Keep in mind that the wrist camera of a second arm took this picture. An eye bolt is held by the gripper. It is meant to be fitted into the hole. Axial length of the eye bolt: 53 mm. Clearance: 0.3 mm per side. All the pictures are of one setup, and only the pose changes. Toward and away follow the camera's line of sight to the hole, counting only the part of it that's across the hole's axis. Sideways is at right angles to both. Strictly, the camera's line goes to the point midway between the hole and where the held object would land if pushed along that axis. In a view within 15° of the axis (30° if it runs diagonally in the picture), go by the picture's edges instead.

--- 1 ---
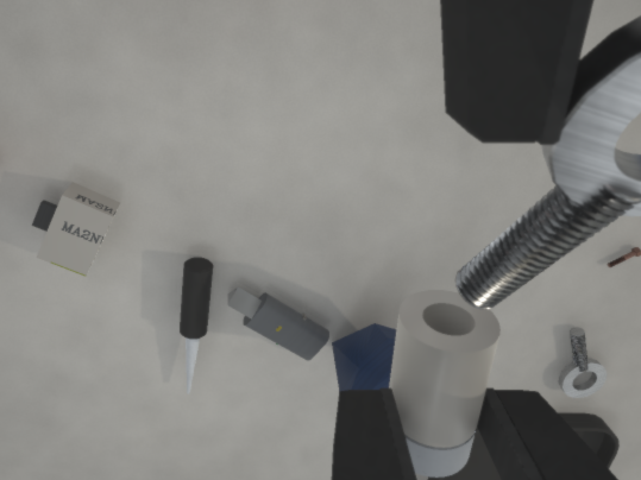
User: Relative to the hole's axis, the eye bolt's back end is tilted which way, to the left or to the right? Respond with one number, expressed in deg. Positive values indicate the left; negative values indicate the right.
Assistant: -26
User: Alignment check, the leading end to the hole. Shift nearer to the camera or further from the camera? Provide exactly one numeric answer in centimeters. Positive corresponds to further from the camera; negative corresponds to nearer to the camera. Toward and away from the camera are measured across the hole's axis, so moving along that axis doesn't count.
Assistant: -0.15
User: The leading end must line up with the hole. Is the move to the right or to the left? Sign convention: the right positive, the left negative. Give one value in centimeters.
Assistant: -0.32
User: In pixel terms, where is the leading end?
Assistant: [475, 289]
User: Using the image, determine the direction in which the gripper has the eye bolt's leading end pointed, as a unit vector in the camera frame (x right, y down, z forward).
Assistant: [-0.29, 0.57, 0.76]
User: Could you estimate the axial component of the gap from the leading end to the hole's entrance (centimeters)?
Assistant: 0.61 cm

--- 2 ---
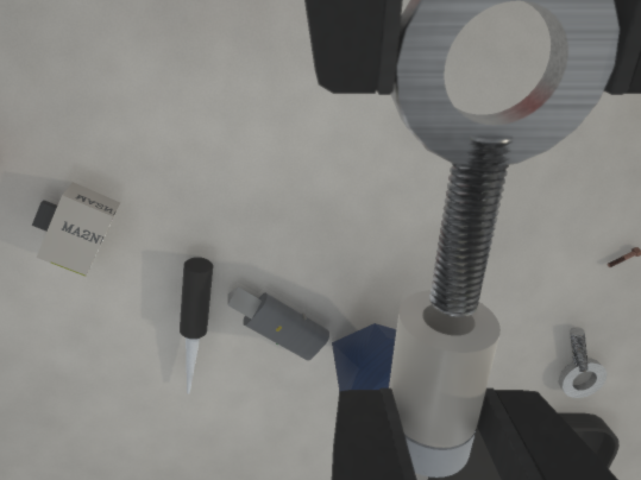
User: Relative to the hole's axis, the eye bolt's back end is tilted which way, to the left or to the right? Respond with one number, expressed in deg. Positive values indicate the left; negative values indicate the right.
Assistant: 0
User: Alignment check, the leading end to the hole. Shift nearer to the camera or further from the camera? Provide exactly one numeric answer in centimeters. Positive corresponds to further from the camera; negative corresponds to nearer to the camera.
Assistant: 0.01
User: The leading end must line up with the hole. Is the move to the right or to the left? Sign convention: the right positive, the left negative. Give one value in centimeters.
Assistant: -0.02
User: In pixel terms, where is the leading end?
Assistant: [453, 303]
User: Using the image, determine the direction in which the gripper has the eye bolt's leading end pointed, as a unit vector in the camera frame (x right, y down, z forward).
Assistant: [0.00, 0.89, 0.46]
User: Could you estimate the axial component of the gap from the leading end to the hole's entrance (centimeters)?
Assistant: 0.35 cm
